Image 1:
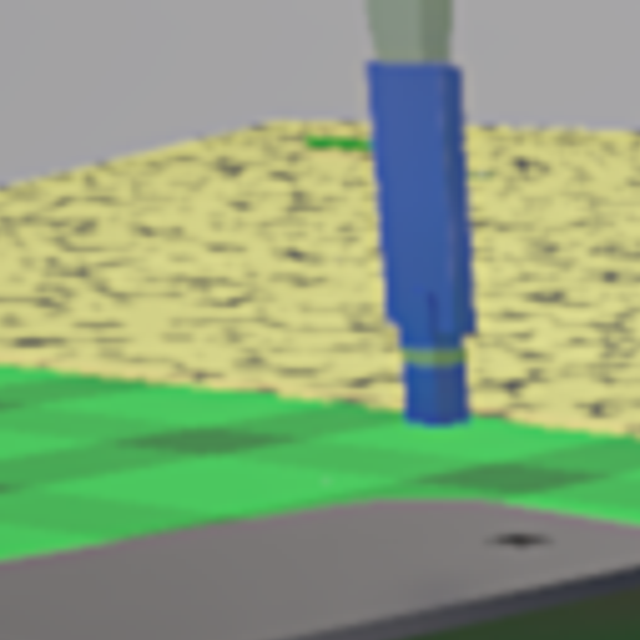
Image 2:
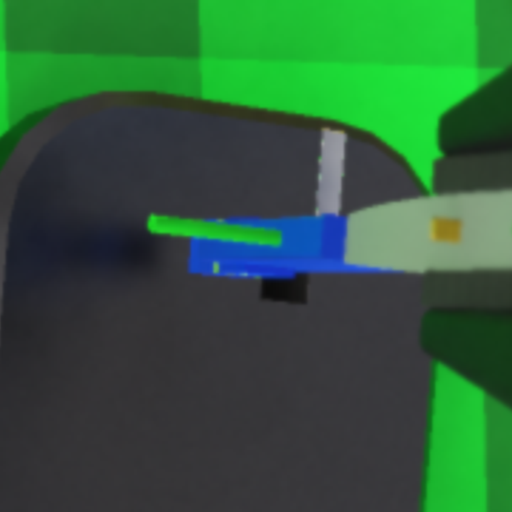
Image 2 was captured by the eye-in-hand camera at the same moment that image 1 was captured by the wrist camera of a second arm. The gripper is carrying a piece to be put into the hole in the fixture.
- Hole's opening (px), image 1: (520, 540)
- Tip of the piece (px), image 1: (438, 424)
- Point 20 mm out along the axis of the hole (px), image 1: (505, 281)
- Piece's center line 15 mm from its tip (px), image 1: (425, 231)
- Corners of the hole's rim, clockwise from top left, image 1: (484, 540), (519, 533), (556, 539), (521, 546)
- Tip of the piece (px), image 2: (213, 249)
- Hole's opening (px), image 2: (285, 276)
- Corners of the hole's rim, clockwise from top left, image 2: (264, 249), (310, 254), (306, 304), (260, 299)
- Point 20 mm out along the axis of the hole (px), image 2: (403, 278)
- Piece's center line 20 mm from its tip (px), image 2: (330, 245)
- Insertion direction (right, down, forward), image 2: [-0.51, -0.03, 0.86]
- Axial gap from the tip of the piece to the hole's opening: 8.0 mm
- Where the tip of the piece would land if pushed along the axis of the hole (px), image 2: (174, 250)
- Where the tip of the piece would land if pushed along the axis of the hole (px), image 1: (445, 523)
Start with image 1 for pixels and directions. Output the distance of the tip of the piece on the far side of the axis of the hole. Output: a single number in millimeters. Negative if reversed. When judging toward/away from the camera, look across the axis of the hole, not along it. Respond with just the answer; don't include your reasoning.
7.6
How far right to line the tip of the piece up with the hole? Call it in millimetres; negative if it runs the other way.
5.9
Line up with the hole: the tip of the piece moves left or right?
Right
